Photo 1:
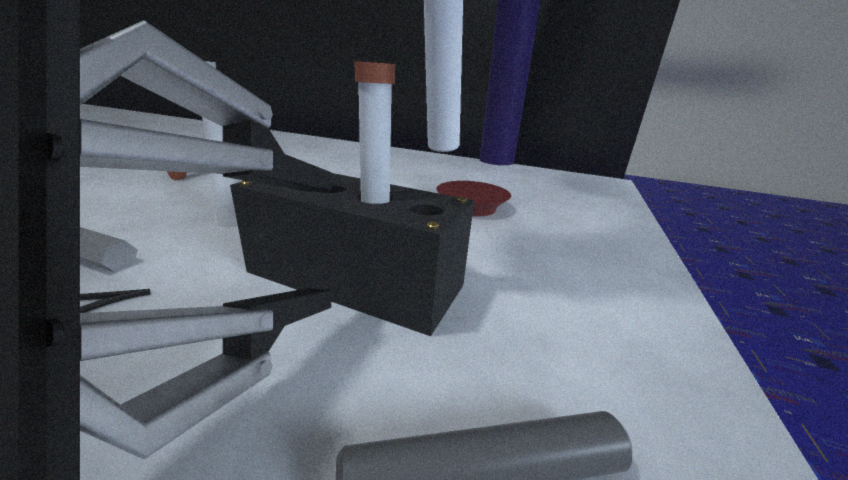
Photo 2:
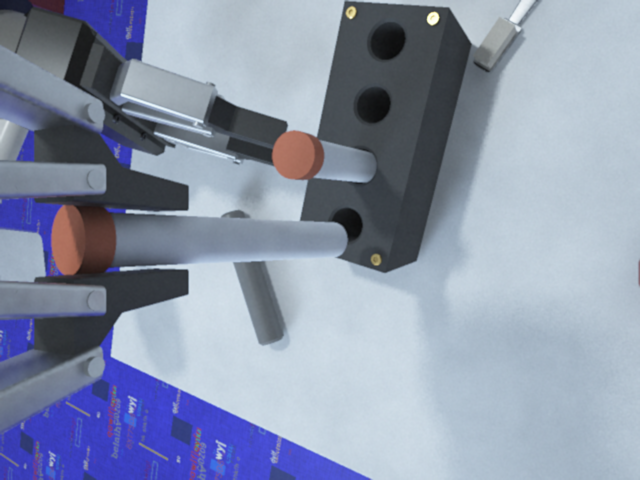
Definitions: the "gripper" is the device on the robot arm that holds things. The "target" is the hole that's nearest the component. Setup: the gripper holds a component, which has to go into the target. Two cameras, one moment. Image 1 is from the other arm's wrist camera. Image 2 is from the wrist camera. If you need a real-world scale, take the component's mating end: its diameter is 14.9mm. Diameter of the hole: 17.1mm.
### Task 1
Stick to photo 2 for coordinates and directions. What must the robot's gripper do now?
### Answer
Swing the component's rear end 5° down in the image and 10° toward the camera, pivoting on its tip. Shift the component 6.2 mm up in the image and 6.9 mm away from the camera. Then push it straight in.
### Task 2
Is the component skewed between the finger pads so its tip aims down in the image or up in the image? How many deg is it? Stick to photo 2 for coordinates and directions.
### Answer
0°
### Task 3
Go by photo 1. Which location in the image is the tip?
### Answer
[443, 146]
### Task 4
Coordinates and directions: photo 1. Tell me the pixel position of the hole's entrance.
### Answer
[426, 207]
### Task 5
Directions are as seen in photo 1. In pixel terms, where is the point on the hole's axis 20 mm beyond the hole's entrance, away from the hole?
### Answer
[429, 167]
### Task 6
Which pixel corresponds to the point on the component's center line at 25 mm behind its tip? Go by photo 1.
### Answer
[443, 90]
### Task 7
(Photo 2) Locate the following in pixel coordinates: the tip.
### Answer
[334, 240]
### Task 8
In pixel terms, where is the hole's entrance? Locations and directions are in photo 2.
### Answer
[345, 225]
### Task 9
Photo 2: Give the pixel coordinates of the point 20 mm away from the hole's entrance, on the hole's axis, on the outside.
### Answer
[327, 226]
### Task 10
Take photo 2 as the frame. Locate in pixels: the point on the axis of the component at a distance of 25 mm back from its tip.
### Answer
[296, 240]
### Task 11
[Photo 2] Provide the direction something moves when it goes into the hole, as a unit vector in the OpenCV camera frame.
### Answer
[0.46, -0.07, 0.89]
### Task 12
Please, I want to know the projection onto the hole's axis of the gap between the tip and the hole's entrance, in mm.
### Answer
29.1 mm
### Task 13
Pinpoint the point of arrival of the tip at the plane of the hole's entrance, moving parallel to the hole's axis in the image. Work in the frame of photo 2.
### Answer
[360, 235]
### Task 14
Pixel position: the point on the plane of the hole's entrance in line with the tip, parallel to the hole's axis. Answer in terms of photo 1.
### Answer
[438, 204]
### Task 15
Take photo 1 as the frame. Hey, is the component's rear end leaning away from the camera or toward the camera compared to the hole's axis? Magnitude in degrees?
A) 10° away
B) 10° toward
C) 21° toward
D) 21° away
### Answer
B
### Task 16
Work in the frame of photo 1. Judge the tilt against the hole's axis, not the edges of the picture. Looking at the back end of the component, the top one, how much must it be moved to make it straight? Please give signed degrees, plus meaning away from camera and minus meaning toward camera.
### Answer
+10°
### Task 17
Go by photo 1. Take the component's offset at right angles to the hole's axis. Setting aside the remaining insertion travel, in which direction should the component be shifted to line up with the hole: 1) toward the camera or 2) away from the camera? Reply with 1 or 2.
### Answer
1
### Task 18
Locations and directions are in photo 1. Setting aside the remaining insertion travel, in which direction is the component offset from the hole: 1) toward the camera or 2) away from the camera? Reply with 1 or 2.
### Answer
2
